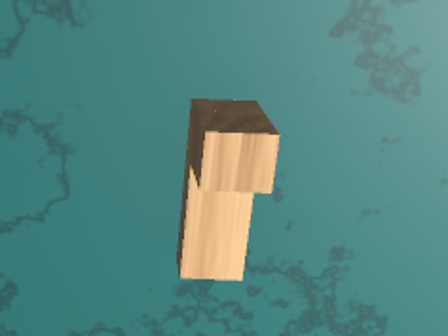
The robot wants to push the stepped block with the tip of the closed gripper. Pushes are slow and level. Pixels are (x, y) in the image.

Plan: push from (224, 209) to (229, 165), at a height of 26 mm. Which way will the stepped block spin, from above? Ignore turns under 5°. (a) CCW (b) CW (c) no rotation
c
